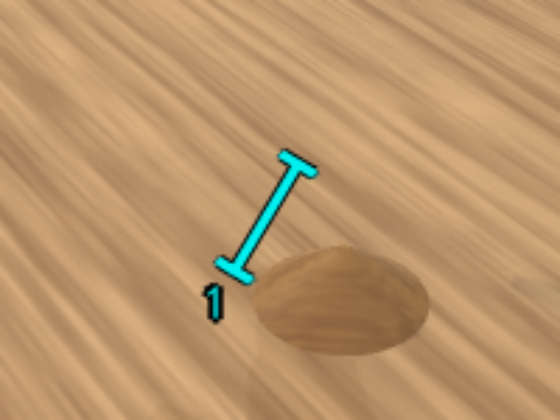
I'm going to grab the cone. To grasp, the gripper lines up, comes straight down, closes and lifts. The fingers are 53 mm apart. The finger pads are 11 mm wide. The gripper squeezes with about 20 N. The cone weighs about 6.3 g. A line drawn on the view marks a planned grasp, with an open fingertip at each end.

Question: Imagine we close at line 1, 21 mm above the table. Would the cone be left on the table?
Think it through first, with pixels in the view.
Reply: Open fingertips: (234, 270) and (297, 164)
Way in: clear.
Between the pads: nothing. They close 16 mm short of it.
Answer: Yes
